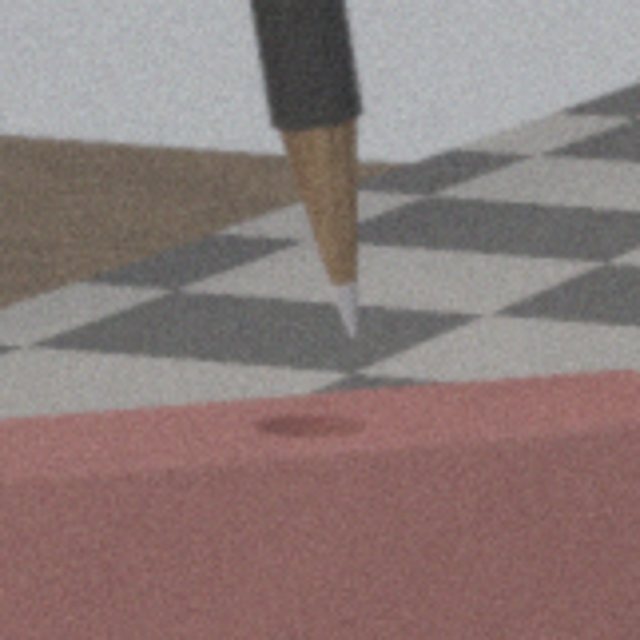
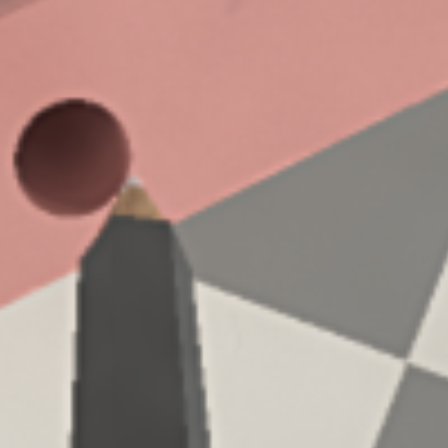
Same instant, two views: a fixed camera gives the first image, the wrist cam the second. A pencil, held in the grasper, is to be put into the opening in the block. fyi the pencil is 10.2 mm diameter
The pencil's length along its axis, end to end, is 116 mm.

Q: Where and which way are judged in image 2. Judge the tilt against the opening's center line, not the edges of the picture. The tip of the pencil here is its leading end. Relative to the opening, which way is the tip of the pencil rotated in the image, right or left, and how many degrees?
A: Right, 10 degrees
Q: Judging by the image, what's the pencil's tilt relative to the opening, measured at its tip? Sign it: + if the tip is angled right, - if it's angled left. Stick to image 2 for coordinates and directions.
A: 10°
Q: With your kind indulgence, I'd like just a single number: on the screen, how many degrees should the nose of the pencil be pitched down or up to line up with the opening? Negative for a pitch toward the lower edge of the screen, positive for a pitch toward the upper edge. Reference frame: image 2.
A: -2°
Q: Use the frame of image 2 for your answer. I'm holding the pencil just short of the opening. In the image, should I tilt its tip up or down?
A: Down
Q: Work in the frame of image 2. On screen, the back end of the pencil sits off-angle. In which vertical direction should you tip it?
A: Up
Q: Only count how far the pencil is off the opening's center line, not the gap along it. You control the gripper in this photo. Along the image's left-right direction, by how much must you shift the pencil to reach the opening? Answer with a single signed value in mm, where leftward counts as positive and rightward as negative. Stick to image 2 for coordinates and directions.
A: +4.5 mm
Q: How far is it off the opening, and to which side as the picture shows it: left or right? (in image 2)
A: 4.5 mm to the right
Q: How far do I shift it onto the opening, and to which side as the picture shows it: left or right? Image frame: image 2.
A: 4.5 mm to the left
